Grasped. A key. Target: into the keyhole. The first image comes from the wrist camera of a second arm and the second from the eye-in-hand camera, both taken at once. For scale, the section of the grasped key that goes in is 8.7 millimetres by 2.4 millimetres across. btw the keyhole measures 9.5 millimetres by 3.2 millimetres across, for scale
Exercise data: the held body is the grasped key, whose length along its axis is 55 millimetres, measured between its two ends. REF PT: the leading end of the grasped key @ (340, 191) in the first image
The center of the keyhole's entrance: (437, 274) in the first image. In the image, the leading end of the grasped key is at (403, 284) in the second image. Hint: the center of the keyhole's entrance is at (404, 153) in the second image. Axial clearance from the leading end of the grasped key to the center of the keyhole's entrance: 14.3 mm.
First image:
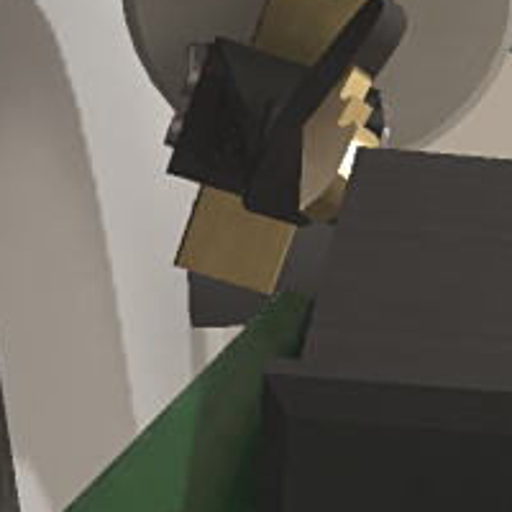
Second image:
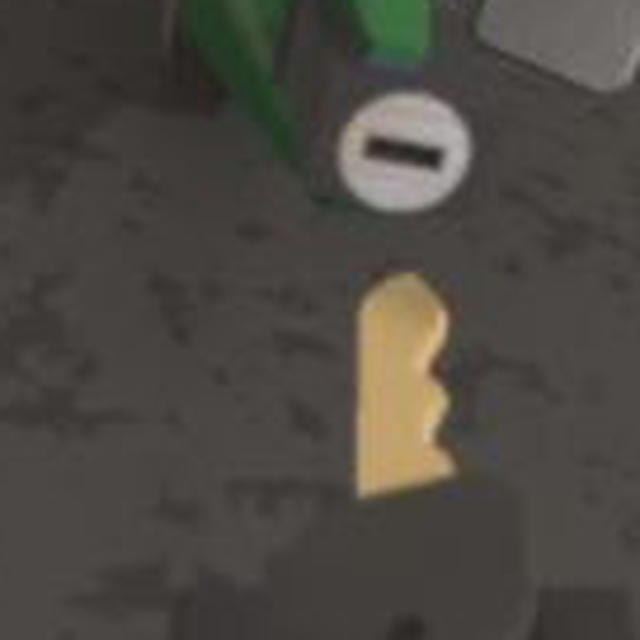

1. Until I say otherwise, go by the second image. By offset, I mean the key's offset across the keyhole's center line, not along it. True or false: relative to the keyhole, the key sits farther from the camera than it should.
True
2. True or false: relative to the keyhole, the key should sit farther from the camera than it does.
False
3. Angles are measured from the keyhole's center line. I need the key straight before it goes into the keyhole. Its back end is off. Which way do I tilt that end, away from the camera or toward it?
Toward the camera.
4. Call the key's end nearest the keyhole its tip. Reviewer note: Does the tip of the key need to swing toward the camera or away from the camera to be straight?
The tip needs to swing 2° away from the camera.
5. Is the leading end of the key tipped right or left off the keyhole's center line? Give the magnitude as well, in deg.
right, 8°
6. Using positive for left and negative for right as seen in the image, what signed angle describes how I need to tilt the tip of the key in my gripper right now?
8°
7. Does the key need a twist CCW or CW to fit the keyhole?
It needs a 34° twist CW.
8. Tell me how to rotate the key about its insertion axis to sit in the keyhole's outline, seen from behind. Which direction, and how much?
Clockwise, 34 degrees
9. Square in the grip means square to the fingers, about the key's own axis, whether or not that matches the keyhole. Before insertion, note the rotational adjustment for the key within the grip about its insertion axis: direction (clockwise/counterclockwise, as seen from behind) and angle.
Clockwise, 18°
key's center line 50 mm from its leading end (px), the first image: (336, 68)
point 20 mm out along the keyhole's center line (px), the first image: (445, 179)
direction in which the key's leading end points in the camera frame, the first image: [0.15, 0.22, -0.96]
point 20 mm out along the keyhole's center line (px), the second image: (431, 237)
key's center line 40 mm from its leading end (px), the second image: (407, 550)
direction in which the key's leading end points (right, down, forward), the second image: [0.02, -0.65, 0.76]
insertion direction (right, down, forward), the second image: [-0.11, -0.59, 0.80]
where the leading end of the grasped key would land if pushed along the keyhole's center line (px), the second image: (386, 222)
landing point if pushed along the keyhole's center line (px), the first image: (322, 261)
